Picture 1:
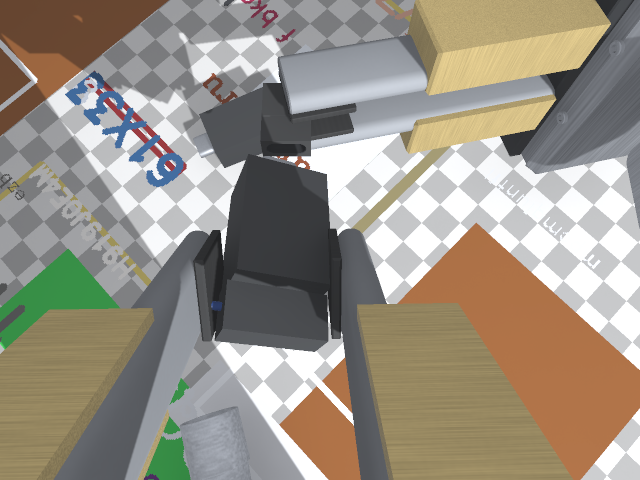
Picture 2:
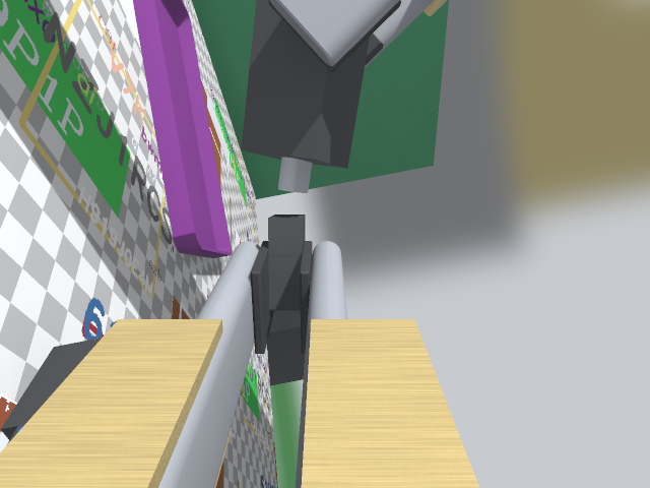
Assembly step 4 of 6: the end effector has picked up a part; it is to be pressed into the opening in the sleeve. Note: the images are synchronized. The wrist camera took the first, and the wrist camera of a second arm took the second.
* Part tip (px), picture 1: (278, 163)
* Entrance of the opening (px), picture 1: (286, 149)
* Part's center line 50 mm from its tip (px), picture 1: (273, 311)
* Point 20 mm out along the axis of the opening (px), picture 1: (285, 203)
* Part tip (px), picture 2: (293, 191)
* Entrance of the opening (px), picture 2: (287, 216)
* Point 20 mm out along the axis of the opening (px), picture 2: (287, 140)
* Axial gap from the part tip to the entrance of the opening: 6.5 mm
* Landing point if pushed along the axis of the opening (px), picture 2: (293, 215)
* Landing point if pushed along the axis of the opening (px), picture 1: (278, 146)
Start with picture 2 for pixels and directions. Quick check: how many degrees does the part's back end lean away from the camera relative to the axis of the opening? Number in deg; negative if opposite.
-1
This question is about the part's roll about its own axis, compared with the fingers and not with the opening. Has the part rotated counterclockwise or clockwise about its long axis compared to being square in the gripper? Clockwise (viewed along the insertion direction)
Clockwise
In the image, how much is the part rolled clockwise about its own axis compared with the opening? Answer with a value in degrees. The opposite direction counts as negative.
+22
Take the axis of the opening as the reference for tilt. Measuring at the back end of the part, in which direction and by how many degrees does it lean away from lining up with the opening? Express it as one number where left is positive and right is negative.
-8°
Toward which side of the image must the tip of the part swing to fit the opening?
Right
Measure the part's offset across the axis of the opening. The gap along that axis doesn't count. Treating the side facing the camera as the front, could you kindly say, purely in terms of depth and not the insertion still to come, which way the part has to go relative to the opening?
Toward the front
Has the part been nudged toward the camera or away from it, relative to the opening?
Away from it
